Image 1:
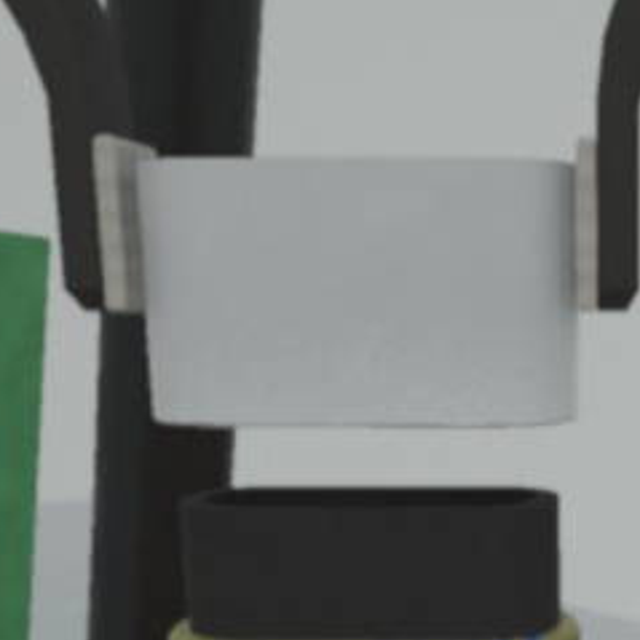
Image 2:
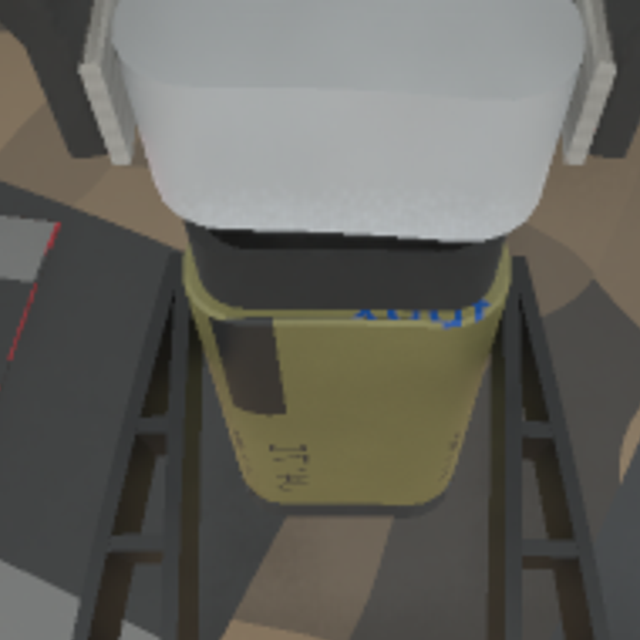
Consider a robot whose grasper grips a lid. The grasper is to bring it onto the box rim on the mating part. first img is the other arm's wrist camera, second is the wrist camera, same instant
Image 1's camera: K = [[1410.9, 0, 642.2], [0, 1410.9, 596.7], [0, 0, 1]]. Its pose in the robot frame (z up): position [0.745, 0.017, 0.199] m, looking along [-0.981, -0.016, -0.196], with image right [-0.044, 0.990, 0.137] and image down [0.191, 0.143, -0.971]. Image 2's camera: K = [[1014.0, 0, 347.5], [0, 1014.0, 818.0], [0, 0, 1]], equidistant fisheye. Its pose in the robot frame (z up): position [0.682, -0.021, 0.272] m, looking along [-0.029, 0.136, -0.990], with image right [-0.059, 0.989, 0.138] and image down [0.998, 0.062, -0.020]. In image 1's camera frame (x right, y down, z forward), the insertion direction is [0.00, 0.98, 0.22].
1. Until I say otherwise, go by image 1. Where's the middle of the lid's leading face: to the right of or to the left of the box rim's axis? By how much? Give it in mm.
right, 0.1 mm

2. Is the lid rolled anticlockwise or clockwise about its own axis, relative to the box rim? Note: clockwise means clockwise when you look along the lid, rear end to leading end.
clockwise

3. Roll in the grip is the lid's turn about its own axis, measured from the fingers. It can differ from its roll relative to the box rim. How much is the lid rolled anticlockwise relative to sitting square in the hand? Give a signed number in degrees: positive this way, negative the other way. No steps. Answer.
-4.0

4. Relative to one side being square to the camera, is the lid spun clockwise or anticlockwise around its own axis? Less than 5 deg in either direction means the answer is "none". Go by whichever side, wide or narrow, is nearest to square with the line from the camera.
clockwise
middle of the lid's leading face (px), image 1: (370, 417)
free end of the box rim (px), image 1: (372, 496)
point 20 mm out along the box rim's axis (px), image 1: (363, 281)
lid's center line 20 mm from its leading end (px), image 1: (360, 197)
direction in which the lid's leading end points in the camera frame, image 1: [0.00, 0.98, 0.22]
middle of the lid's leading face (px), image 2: (347, 162)
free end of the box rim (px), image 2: (346, 201)
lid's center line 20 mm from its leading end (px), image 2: (347, 33)
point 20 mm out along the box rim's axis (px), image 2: (346, 86)
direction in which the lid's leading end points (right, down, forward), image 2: [0.00, 0.00, 1.00]
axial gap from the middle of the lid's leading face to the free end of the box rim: 7.5 mm
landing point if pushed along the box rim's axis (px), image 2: (347, 202)
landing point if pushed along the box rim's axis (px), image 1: (373, 496)
